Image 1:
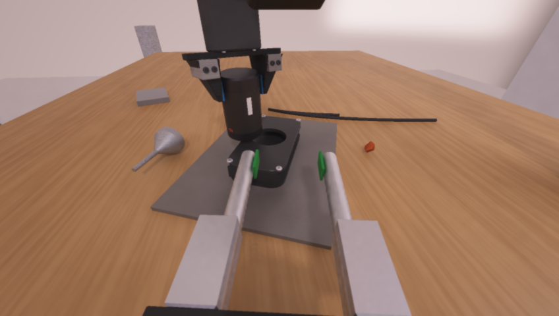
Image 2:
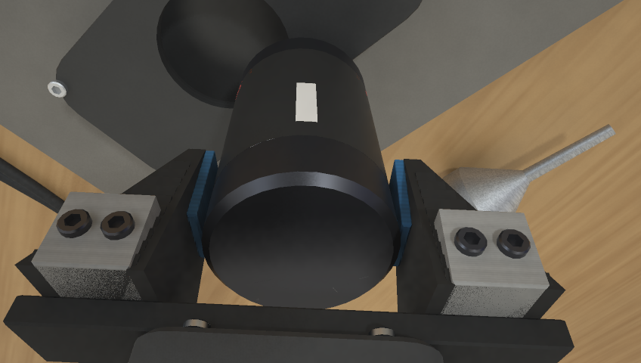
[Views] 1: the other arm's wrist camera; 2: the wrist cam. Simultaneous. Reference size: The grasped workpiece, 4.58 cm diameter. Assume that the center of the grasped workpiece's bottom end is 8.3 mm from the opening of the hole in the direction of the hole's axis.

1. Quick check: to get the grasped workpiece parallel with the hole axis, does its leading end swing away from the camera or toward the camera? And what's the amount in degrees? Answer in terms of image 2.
toward, 2 deg
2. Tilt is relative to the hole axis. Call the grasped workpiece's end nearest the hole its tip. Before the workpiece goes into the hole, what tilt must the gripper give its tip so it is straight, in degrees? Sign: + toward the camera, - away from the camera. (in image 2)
+2°
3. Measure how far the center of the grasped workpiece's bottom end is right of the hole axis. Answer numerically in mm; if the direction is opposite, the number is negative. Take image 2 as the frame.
31.1
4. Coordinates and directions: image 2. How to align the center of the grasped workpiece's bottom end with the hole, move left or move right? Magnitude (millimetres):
left, 31.1 mm
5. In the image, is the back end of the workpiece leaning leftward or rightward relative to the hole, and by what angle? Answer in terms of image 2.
Rightward, 2°
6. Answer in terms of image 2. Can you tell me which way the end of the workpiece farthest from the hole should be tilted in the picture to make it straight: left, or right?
Left
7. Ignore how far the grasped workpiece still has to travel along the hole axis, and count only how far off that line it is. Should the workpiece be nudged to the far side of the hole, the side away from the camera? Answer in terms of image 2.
No
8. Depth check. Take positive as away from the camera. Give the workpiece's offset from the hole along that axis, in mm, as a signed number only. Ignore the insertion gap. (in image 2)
+4.6
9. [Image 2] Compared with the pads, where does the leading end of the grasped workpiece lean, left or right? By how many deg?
left, 3 deg
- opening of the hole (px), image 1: (269, 136)
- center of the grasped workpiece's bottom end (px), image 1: (245, 132)
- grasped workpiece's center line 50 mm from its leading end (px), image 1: (240, 96)
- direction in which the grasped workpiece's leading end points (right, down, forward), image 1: [0.01, 0.79, 0.61]
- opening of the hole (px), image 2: (224, 51)
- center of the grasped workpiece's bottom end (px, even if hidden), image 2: (302, 96)
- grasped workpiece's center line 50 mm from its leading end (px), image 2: (302, 182)
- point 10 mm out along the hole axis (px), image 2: (219, 63)
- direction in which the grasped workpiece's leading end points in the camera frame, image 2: [-0.03, -0.61, 0.79]
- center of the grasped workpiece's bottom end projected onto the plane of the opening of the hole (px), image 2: (303, 85)
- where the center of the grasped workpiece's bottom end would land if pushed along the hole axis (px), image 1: (245, 138)
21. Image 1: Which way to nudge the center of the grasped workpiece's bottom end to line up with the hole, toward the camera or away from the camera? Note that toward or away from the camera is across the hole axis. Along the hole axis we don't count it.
away
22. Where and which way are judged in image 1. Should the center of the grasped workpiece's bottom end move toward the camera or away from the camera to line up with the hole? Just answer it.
away
